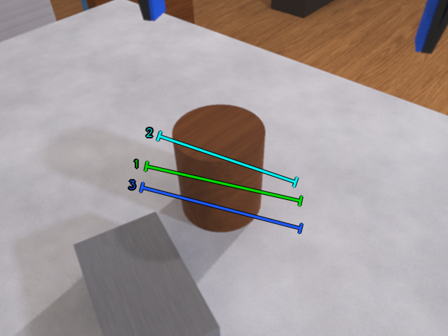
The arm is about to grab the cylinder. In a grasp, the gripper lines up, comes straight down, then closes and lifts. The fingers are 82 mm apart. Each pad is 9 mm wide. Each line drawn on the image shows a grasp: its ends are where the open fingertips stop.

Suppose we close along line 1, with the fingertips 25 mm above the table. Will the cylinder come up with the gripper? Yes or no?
Yes
